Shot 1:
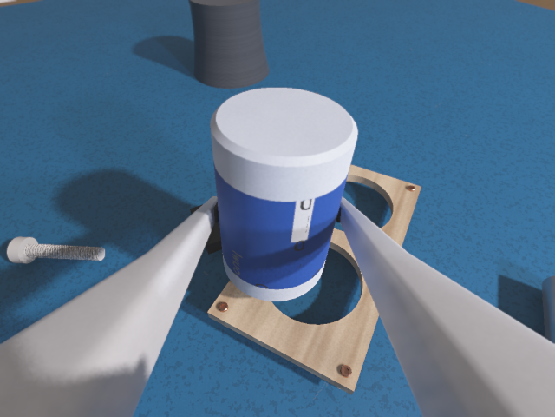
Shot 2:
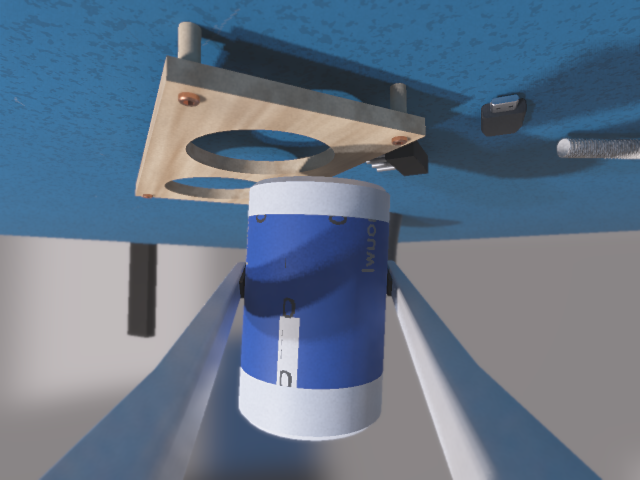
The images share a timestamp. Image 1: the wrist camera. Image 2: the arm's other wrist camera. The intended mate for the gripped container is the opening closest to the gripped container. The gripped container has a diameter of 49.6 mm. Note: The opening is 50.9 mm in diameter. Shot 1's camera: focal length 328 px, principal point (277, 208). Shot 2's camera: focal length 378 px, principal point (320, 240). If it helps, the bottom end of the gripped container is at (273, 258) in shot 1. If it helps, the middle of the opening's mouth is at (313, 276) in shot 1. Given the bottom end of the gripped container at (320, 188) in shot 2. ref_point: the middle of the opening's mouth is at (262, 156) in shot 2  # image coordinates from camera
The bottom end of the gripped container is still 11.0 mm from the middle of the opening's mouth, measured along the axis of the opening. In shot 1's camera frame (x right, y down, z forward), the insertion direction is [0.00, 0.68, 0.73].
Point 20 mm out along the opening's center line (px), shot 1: (316, 254)
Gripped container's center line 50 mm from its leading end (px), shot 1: (279, 181)
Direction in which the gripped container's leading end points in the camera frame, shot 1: [-0.06, 0.72, 0.70]
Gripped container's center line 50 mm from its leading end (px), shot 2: (313, 329)
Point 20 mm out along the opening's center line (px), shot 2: (262, 212)
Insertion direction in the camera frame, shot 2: [-0.01, -1.00, 0.08]
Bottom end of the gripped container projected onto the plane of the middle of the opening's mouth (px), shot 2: (319, 158)
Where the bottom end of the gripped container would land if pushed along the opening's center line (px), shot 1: (273, 270)
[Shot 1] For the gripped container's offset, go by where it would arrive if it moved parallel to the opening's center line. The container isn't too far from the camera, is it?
Yes, it is.
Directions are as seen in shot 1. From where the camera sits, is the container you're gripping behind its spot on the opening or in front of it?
Behind
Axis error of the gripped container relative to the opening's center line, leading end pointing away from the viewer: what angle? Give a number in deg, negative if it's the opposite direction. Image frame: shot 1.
-3.3
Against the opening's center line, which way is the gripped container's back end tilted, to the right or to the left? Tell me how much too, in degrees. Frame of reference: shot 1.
Right, 2.9 degrees
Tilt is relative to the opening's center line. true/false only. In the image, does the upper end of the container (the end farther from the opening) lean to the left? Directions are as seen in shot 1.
false
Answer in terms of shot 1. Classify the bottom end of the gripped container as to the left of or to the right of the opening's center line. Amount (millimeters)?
Left, 21 mm
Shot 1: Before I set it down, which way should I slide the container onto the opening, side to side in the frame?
Right
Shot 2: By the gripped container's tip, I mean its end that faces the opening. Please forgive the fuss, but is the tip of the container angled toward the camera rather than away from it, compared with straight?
Yes
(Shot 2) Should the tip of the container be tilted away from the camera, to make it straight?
Yes
